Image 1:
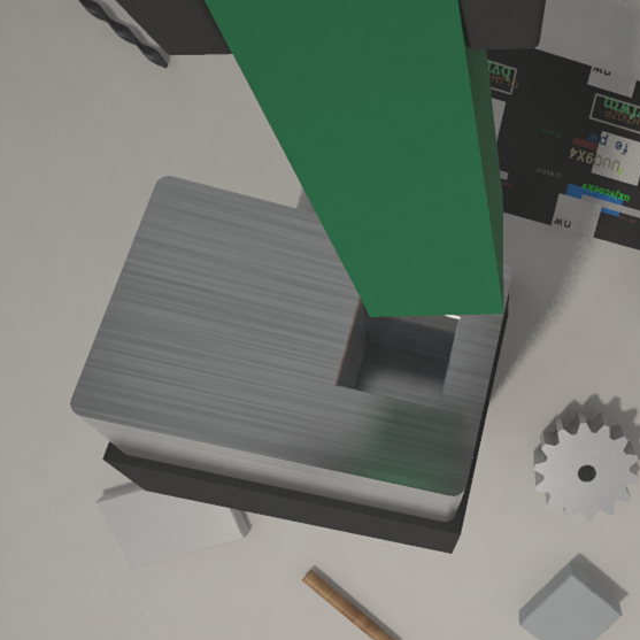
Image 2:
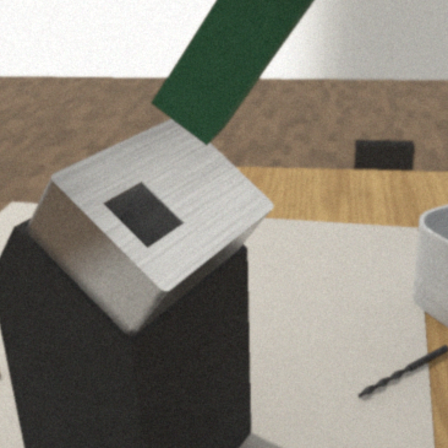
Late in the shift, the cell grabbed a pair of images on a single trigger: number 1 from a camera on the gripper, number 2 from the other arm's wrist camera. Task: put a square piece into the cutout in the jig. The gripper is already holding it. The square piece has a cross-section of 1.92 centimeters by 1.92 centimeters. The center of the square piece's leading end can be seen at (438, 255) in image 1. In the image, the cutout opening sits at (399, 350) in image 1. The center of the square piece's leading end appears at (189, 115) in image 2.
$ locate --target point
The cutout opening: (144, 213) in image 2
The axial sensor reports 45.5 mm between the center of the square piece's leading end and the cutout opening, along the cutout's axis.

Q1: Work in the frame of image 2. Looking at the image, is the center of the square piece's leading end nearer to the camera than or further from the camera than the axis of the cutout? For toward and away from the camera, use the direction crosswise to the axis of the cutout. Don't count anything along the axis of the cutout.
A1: nearer
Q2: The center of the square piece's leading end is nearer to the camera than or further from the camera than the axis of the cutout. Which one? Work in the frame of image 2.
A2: nearer
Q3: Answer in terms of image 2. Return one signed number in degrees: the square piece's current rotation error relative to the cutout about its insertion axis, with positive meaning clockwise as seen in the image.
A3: -12
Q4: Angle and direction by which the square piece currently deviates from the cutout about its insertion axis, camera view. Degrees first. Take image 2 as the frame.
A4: 12° counterclockwise
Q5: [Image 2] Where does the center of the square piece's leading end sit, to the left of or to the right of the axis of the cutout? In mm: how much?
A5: 4.6 mm left
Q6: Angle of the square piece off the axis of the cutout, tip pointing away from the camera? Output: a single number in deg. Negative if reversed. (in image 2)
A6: -11
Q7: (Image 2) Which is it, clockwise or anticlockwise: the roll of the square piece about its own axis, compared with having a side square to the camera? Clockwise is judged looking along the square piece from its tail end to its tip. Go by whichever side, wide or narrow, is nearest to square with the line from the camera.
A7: clockwise
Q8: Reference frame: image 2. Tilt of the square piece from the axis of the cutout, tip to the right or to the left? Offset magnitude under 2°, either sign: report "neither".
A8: neither
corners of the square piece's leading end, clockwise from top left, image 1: (375, 200), (502, 197), (503, 314), (370, 317)
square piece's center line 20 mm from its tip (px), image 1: (414, 172)
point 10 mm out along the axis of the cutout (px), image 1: (399, 329)
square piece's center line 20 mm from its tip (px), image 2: (227, 59)
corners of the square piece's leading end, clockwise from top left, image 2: (150, 103), (173, 88), (225, 127), (206, 145)
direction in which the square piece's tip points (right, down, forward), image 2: [-0.55, 0.70, 0.45]
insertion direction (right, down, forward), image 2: [-0.49, 0.62, 0.61]
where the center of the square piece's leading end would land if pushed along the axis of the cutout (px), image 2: (127, 214)
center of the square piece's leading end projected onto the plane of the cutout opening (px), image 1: (426, 369)
